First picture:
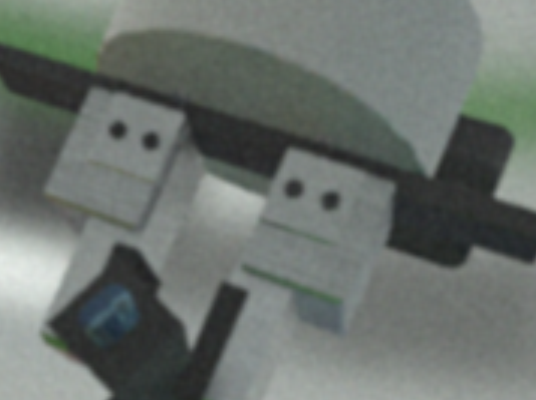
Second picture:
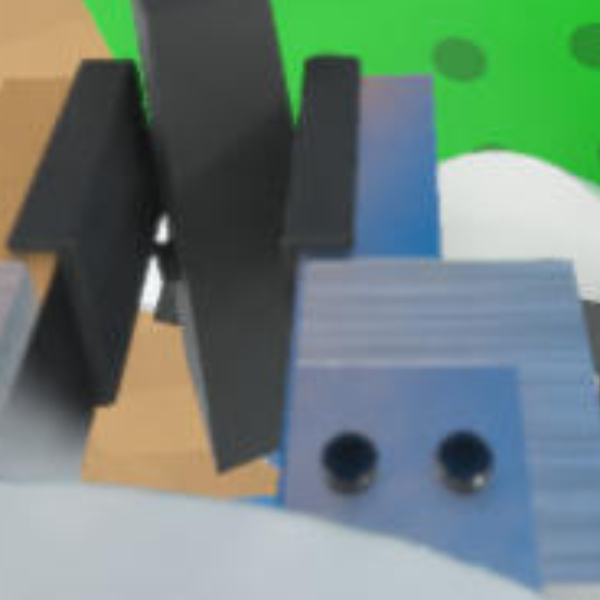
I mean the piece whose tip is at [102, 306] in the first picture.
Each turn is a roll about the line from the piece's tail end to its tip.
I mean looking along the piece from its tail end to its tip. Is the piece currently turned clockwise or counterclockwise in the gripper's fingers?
counterclockwise
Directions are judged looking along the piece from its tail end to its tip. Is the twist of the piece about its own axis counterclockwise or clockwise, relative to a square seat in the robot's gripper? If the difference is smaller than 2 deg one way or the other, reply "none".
counterclockwise
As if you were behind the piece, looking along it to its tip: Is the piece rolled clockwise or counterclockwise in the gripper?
counterclockwise
